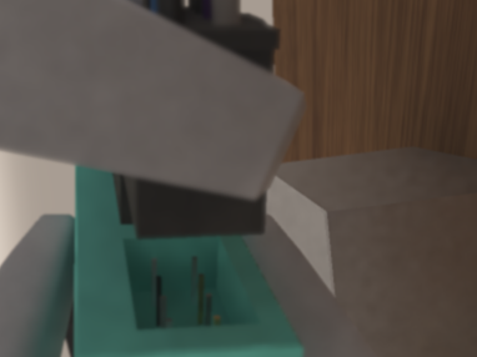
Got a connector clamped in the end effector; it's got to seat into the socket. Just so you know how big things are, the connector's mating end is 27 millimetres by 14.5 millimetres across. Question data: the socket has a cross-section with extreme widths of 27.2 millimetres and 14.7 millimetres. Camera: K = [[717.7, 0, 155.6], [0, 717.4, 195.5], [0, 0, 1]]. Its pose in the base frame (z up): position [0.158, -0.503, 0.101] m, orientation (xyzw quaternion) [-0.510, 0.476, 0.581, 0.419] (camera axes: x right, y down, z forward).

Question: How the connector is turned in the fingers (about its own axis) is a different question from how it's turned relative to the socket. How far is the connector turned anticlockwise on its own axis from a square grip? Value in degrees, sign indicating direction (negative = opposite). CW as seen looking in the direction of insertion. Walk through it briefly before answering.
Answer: Across its leading end, its midline runs from (128,199) to (239,195)
Square in the fingers, that would run from (128,199) to (239,195)
So it's rolled about 0°
Final answer: 0
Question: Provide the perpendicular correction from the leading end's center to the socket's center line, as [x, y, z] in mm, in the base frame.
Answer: [0.0, 0.0, 0.0]
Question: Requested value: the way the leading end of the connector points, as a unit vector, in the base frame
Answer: [-0.98, 0.14, 0.13]
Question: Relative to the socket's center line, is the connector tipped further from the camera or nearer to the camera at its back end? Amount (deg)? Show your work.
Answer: If it were straight, the connector would be seen about 70° from end-on
It's seen about 70° from end-on
Its back end leans 70 - 70 = 0°
Final answer: 0°
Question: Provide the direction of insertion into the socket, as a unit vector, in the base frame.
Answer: [-0.98, 0.15, 0.13]
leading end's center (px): (184,197)
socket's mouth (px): (183,275)
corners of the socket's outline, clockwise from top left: (122,238), (218,234), (261,323), (136,330)
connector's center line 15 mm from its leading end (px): (185,82)
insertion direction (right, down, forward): [0.00, 0.94, 0.34]
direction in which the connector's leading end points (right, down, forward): [0.00, 0.94, 0.33]
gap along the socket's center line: 11.2 mm
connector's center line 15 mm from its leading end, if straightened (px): (185,82)
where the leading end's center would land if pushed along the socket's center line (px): (183,275)
